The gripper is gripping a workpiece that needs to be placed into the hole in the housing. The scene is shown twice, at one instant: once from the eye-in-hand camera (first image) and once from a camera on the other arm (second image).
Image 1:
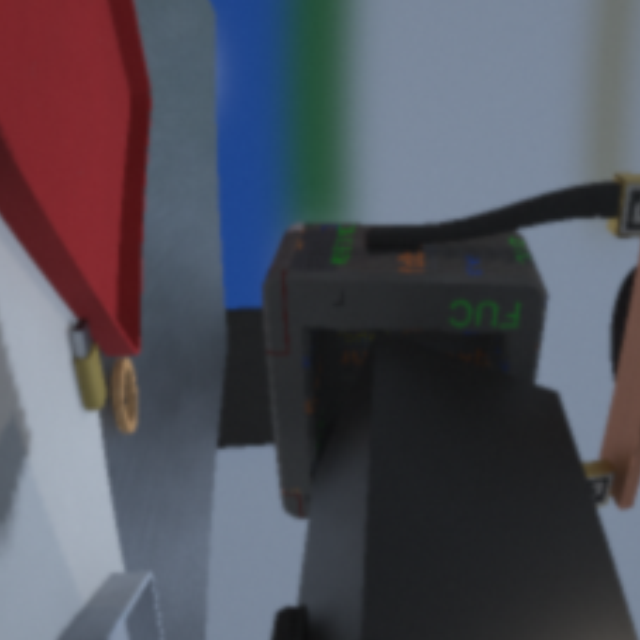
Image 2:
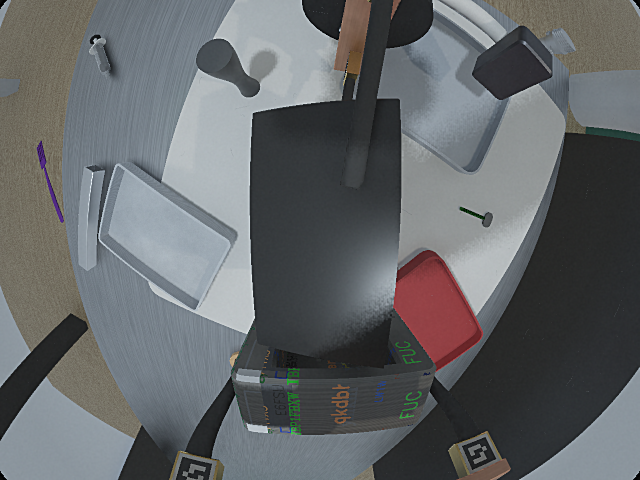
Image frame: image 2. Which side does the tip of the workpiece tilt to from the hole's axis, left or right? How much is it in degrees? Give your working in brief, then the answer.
Tip at x=333, y=328
50 mm back along its center line: x=337, y=214
If it were straight, that would be at x=337, y=214
The difference has a component of 0.1 px left
At about 2.53 px/mm, that's 0.1 / 2.53 = 0.0 mm
Its rear end leans asin(0.0 / 50) = 0° that way
Final answer: 0 deg
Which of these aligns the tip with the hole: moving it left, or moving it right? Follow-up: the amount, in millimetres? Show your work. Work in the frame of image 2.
Tip at x=333, y=328, hole at x=332, y=334
Gap along the axis ≈ 7.6 mm
Pushed straight in, it lands at x=333, y=342
Its miss has a component of 0.5 px right
Scale that way ≈ 2.12 px/mm
Offset = 0.5 / 2.12 = 0.2 mm
Final answer: left, 0.2 mm
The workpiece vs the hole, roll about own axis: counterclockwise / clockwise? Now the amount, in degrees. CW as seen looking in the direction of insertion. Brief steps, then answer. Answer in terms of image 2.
Across its tip, its midline runs from x=285, y=319 to x=387, y=335
Matched to the hole, that would run from x=280, y=327 to x=385, y=326
So it's rolled about 20° clockwise
Final answer: clockwise, 20 deg
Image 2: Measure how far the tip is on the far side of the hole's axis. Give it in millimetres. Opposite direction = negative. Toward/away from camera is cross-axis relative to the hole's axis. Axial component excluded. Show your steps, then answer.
Image 2: tip at x=333, y=328, hole at x=332, y=334
Image 1: tip at x=432, y=434, hole at x=404, y=415
Let g be the gap along the axis, d the offset away from image 2's camera, and s the offset to the right in image 2
s ≈ 0.2 mm
In image 2 it looks 2.8 mm out along the axis: 0.86 g + 0.52 d = 2.8
In image 1 it looks 7.1 mm across the axis (right is positive): -0.99 d + 0.14 s = 7.1
Solving: g = 7.6 mm, d = -7.1 mm
Final answer: -7.1
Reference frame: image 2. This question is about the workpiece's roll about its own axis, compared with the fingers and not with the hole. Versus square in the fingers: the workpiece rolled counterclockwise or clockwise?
clockwise
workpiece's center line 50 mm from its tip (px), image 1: x=441, y=582
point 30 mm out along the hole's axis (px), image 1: x=405, y=490
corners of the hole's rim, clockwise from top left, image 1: x=308, y=333, x=505, y=337, x=487, y=484, x=317, y=481
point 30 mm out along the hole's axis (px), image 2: x=335, y=276
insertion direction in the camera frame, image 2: [-0.02, 0.99, 0.16]
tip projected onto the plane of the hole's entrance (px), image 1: x=431, y=417
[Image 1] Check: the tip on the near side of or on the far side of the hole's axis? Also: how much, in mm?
far side, 1.0 mm
